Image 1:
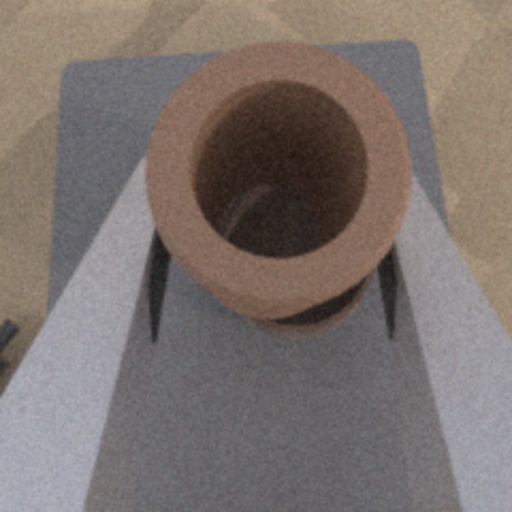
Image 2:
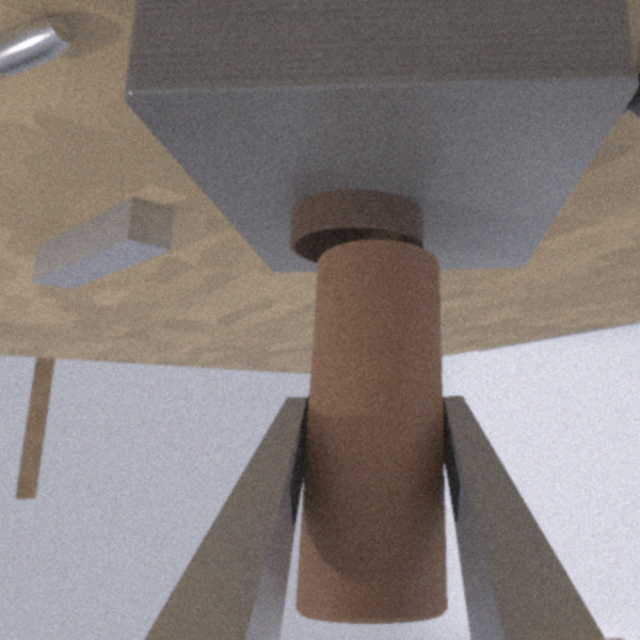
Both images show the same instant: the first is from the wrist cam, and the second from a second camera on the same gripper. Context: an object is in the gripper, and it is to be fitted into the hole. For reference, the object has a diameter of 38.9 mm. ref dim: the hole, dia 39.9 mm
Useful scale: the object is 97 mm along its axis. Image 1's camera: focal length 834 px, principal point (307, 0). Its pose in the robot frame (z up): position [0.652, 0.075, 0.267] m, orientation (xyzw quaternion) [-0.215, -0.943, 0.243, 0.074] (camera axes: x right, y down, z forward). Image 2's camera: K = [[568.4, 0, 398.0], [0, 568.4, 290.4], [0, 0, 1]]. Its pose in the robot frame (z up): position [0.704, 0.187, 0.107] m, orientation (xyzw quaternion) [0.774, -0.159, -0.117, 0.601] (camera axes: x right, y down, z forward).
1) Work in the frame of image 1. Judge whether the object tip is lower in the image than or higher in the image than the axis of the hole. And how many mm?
higher, 0.5 mm

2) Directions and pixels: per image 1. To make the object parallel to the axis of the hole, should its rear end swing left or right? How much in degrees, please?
left, 1.3 deg

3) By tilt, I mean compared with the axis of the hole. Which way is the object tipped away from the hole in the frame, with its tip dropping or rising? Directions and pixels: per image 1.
rising

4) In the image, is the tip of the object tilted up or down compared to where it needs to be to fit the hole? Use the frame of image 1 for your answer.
up

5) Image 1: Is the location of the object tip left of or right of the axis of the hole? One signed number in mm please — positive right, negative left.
-6.9

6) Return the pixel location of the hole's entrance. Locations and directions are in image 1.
(295, 244)

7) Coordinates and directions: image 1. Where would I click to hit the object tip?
(269, 236)

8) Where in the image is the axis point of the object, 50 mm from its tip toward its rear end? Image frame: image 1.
(273, 209)

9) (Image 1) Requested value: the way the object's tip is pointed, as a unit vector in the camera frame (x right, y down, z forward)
[-0.06, 0.37, 0.93]

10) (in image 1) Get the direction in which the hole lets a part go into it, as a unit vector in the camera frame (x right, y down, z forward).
[-0.04, 0.49, 0.87]

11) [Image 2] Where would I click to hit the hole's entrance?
(357, 249)

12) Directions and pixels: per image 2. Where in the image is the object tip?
(378, 267)

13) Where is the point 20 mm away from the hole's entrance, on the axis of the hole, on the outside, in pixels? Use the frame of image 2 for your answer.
(356, 310)

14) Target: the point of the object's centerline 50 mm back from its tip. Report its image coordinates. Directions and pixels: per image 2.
(375, 426)

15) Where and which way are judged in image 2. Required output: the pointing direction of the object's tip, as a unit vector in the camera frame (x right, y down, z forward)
[0.01, -0.93, 0.38]

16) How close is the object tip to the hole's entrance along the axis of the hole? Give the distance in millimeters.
5.9 mm

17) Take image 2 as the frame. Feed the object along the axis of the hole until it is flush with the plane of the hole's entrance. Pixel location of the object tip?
(378, 250)

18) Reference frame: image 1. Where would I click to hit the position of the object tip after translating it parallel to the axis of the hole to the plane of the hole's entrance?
(269, 242)

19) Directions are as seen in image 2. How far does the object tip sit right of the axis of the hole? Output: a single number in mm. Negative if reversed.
6.9

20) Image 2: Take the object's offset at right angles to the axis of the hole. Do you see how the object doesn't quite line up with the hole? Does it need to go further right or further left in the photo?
It needs to go further left.
